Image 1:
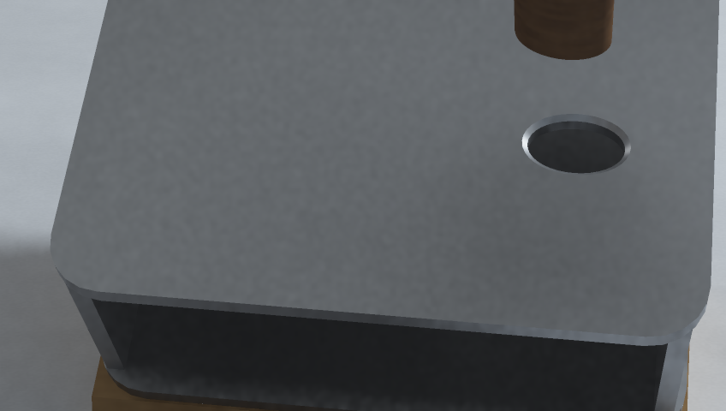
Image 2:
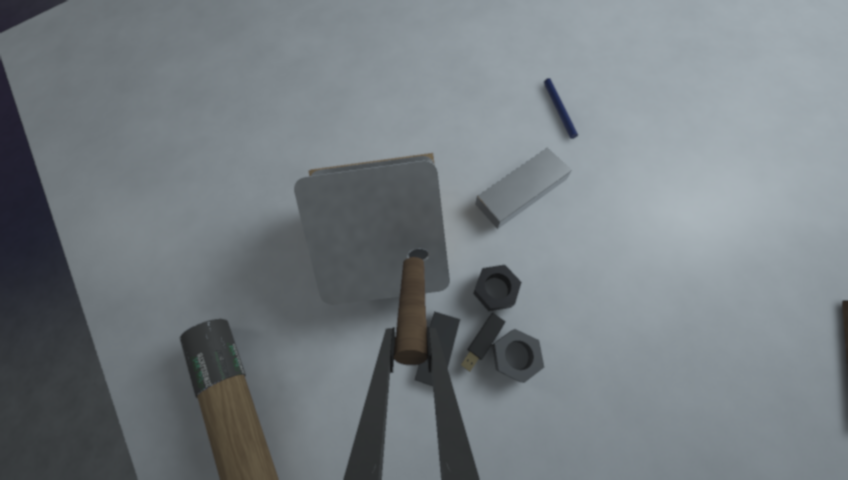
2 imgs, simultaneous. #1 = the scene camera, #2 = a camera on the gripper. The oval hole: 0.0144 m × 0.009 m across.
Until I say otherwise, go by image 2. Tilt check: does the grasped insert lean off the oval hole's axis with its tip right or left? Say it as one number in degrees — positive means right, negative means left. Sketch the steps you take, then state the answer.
Tip at (413, 262)
50 mm back along its center line: (412, 304)
If it were straight, that would be at (413, 302)
The difference has a component of 1.7 px left
At about 2.02 px/mm, that's 1.7 / 2.02 = 0.8 mm
Its back end leans asin(0.8 / 50) = 1° that way, so its tip points right
Answer: 1

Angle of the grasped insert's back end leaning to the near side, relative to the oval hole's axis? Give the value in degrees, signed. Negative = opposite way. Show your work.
If it were straight, the grasped insert would be seen about 23° from end-on
It's seen about 25° from end-on
Its back end leans 25 - 23 = 2° to the far side, so its tip points to the near side
Answer: -2

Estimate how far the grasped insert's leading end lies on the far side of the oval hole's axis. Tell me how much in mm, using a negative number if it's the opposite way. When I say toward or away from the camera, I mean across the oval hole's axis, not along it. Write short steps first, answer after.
Image 2: tip at (413, 262), oval hole at (418, 255)
Image 1: tip at (563, 35), oval hole at (576, 144)
Let g be the gap along the axis, d the offset away from image 2's camera, and s the offset to the right in image 2
s ≈ -3.3 mm
In image 2 it looks 4.6 mm out along the axis: 0.37 g + 0.93 d + 0.02 s = 4.6
In image 1 it looks 14.8 mm out along the axis: 0.52 g - 0.85 d - 0.1 s = 14.8
Solving: g = 21.8 mm, d = -3.7 mm
Answer: -3.7

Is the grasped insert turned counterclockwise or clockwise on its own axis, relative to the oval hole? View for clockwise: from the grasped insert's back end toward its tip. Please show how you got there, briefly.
Across its tip, its midline runs from (403, 262) to (423, 262)
Matched to the oval hole, that would run from (403, 264) to (423, 261)
So it's rolled about 8° clockwise
Answer: clockwise
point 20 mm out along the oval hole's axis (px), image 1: (581, 68)
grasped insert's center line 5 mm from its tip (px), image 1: (563, 15)
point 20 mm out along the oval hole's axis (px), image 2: (418, 266)
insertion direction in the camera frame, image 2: [-0.01, -0.30, 0.95]
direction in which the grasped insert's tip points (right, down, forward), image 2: [0.01, -0.33, 0.94]
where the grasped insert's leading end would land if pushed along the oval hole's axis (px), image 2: (413, 250)
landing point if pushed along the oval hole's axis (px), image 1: (558, 120)
